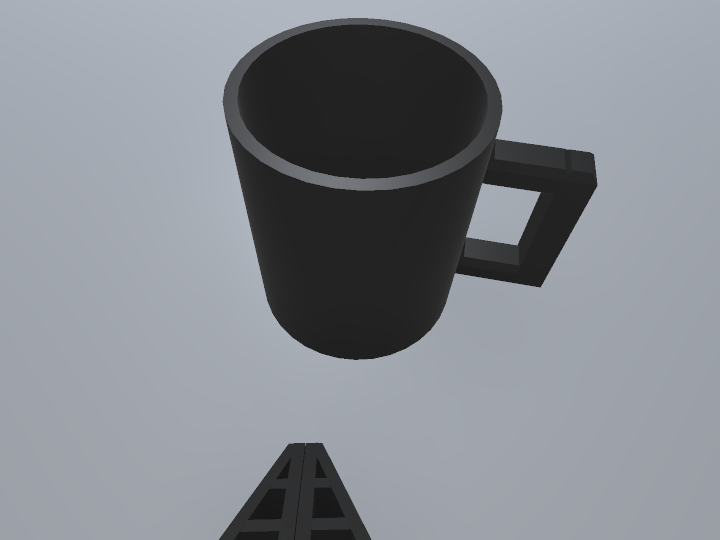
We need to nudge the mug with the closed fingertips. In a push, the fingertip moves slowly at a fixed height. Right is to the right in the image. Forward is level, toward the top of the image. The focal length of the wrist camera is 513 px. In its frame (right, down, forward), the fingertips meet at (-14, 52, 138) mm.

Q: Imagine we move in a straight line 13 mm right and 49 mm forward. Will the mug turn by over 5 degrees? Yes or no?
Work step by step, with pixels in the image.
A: The push goes from (306, 462) to (356, 308).
In the image, it goes mostly up.
The center of mass is at (378, 217). Projected to the push's height, it's at (375, 254).
The push's line passes through the center of mass.
Pushing up, through the center of mass, slides it with almost no turn.
Answer: No

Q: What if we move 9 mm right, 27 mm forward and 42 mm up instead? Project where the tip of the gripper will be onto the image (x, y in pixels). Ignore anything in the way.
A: (339, 294)

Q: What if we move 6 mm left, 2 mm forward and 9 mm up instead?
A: (281, 445)

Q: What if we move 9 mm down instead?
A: (308, 470)
